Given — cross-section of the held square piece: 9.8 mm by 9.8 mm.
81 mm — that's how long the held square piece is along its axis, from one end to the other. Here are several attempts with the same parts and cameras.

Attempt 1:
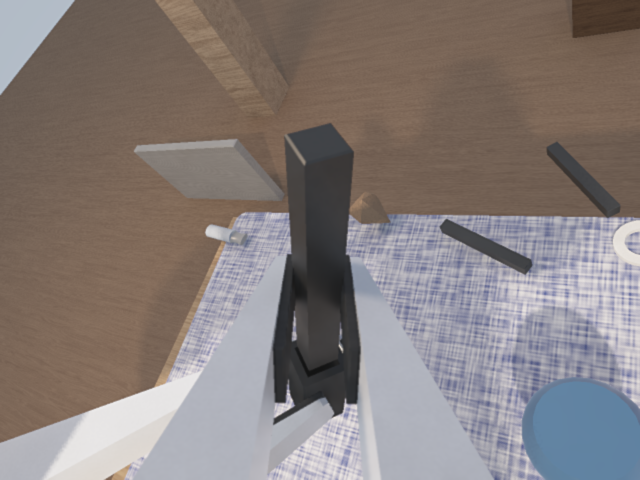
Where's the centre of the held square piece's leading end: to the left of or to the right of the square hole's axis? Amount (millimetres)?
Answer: 0.0 mm
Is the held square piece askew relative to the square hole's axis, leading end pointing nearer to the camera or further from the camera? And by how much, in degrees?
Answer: 0°
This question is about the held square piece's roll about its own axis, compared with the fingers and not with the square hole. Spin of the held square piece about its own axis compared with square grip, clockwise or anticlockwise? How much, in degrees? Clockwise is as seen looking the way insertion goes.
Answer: anticlockwise, 25°
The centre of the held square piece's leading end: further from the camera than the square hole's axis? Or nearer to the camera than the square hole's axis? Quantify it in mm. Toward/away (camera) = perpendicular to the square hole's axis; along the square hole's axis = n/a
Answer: nearer, 0.2 mm
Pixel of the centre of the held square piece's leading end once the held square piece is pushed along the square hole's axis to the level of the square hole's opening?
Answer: x=317, y=356
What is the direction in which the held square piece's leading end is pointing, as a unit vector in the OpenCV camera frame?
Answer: [-0.01, 0.66, 0.75]

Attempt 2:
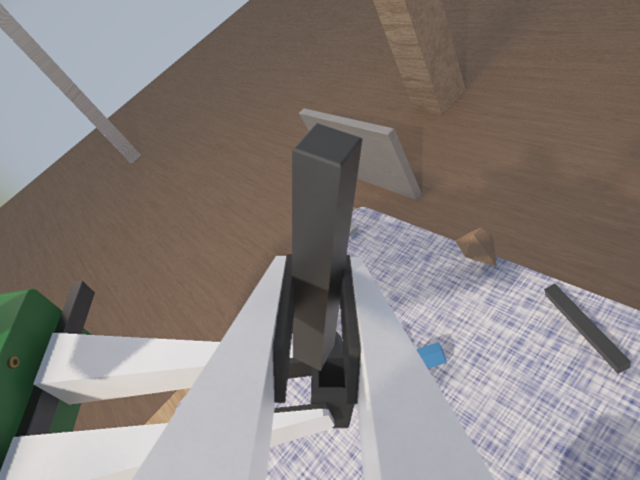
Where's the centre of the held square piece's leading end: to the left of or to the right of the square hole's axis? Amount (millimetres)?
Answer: left, 7.4 mm
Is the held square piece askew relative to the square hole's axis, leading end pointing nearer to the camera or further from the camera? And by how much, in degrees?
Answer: nearer, 2°
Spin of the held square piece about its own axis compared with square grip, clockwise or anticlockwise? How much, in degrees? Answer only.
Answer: clockwise, 26°
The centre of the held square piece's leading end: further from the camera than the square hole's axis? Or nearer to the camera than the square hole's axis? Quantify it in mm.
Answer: nearer, 3.6 mm
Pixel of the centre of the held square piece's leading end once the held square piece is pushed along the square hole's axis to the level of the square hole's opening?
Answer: x=312, y=380
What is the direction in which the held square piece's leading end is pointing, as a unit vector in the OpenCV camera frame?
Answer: [-0.04, 0.65, 0.75]

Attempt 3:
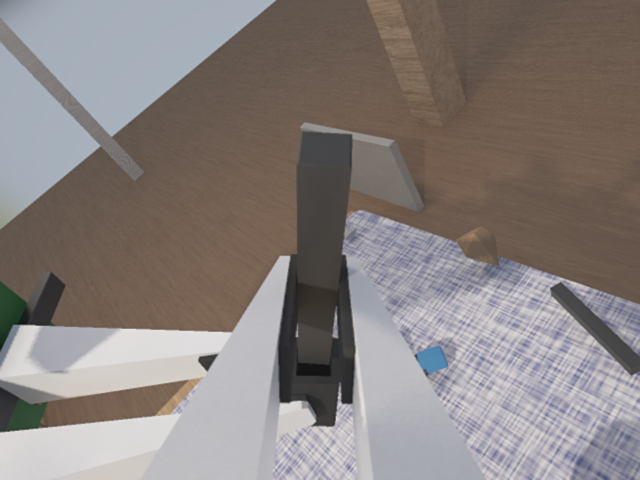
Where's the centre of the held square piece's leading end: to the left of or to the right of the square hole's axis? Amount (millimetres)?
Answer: right, 0.1 mm
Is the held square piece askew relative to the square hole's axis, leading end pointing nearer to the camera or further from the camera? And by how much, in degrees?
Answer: further, 2°
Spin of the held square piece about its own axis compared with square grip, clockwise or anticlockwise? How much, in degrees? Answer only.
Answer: clockwise, 2°
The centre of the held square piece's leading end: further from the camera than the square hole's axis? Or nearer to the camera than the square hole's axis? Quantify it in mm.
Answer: further, 1.9 mm
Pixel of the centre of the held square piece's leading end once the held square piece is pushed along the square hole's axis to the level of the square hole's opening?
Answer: x=314, y=354
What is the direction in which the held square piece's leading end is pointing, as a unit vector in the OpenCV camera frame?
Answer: [-0.03, 0.63, 0.77]

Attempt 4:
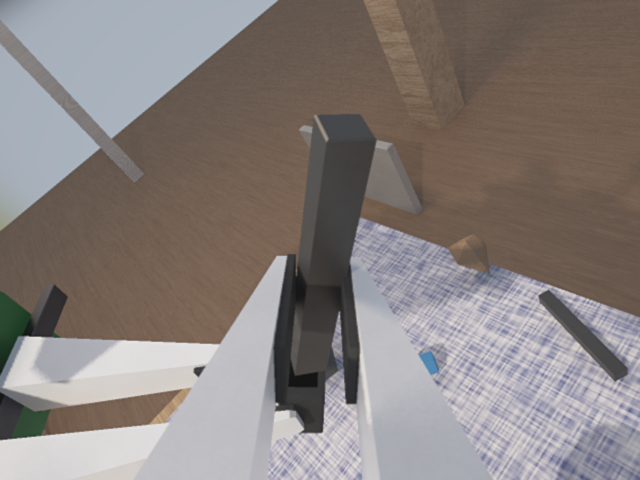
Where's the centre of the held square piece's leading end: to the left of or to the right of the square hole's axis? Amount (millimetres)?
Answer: right, 1.8 mm
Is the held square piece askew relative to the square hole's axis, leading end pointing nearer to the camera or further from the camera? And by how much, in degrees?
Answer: nearer, 5°
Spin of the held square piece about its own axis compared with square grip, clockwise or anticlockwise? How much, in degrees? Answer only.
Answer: anticlockwise, 15°
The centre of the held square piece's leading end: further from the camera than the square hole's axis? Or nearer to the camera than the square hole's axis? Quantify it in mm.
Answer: nearer, 3.8 mm
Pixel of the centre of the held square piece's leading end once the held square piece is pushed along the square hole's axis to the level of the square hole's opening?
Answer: x=307, y=382
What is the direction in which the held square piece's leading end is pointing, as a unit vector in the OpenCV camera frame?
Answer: [-0.11, 0.73, 0.68]

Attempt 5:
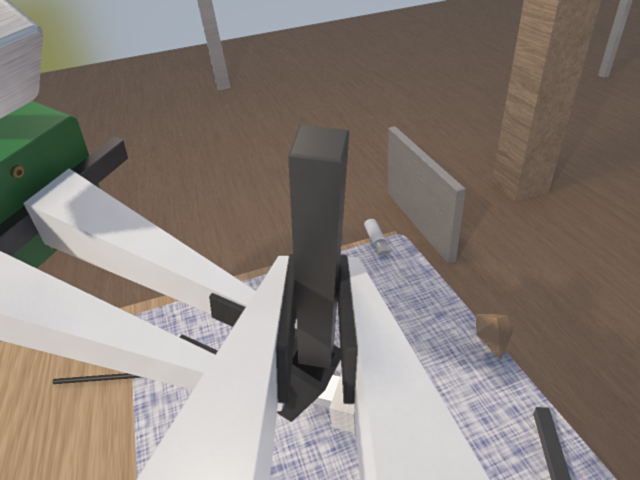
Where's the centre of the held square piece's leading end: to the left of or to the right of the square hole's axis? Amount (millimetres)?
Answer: right, 0.7 mm
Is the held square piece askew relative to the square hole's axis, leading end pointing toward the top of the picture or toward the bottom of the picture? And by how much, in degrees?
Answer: down, 6°
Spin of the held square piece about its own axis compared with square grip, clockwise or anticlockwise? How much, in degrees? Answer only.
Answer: clockwise, 9°
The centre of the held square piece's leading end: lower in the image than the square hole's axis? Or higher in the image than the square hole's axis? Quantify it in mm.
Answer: higher, 1.3 mm
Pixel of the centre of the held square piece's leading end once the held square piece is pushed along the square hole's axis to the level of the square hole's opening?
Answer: x=315, y=354
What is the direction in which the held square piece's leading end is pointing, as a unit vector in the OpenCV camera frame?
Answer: [-0.01, 0.66, 0.75]

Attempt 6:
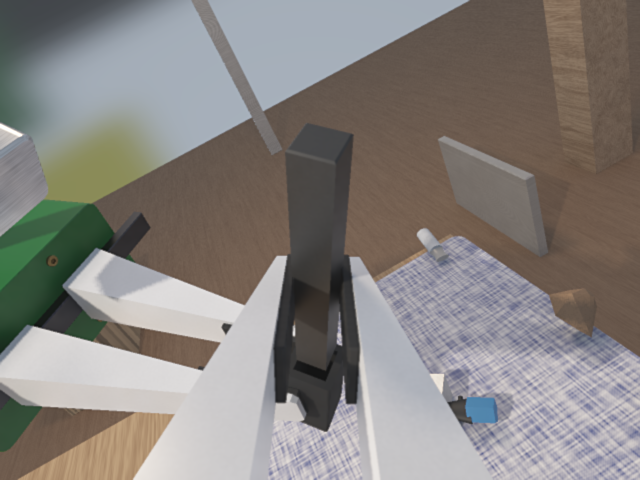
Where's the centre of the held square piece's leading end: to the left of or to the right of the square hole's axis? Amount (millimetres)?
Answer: right, 0.3 mm
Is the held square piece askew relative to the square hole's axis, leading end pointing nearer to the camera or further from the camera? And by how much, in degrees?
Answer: 0°
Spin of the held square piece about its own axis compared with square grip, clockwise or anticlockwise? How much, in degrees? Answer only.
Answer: clockwise, 21°
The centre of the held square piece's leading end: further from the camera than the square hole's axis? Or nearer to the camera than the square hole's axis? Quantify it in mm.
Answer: further, 0.4 mm
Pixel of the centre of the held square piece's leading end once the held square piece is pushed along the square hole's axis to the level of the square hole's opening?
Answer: x=316, y=359
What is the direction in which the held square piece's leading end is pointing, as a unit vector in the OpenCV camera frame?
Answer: [-0.01, 0.66, 0.75]

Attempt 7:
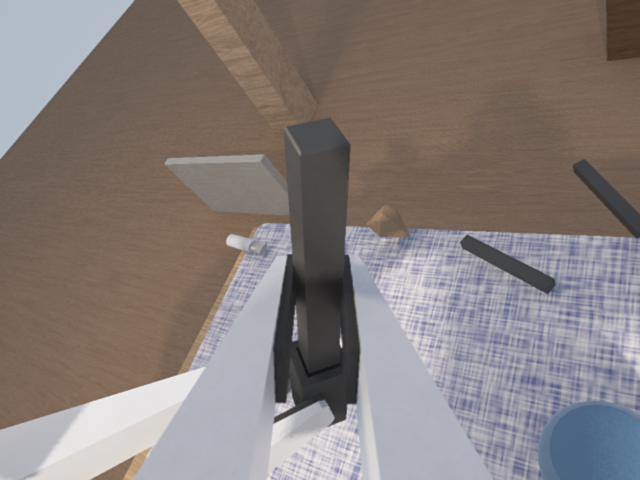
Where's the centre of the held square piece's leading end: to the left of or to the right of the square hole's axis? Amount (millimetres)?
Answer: right, 0.1 mm
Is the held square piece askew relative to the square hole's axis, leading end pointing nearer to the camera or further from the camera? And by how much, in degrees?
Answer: 0°
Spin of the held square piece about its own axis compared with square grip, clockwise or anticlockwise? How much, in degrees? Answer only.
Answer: anticlockwise, 21°
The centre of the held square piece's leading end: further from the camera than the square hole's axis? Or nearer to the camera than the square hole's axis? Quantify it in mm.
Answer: further, 0.2 mm
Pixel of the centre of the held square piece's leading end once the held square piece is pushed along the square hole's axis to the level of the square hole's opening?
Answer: x=318, y=356
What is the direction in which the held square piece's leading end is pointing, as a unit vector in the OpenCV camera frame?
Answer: [0.00, 0.69, 0.73]

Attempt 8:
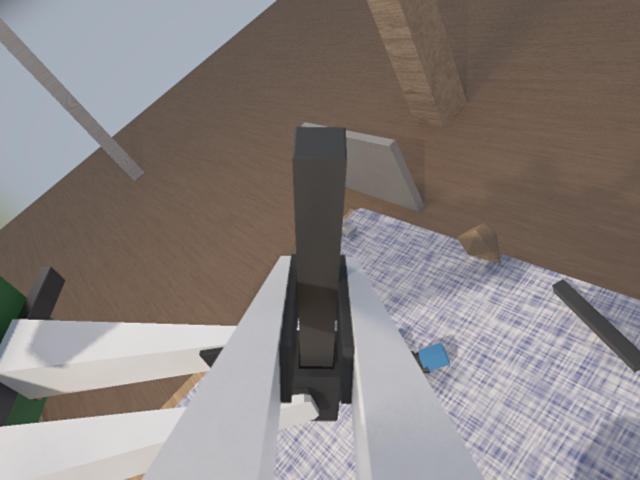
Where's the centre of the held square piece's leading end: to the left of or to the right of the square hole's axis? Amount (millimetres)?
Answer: 0.0 mm
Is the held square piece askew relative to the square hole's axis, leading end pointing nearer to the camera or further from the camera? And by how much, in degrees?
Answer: 0°
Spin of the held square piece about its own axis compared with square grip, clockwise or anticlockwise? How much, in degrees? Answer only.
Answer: 0°
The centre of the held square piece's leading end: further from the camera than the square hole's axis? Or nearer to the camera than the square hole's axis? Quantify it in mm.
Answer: 0.0 mm
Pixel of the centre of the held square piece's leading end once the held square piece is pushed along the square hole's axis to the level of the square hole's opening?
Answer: x=316, y=352
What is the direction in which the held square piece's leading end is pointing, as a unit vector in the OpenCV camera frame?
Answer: [-0.01, 0.66, 0.75]
